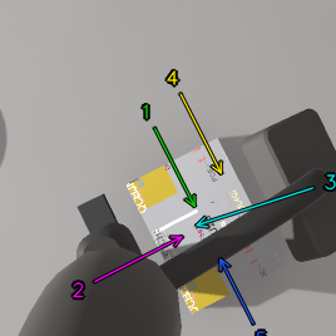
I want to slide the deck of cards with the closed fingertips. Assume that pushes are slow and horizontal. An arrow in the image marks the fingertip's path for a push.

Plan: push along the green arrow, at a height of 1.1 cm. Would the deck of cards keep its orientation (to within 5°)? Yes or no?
Yes
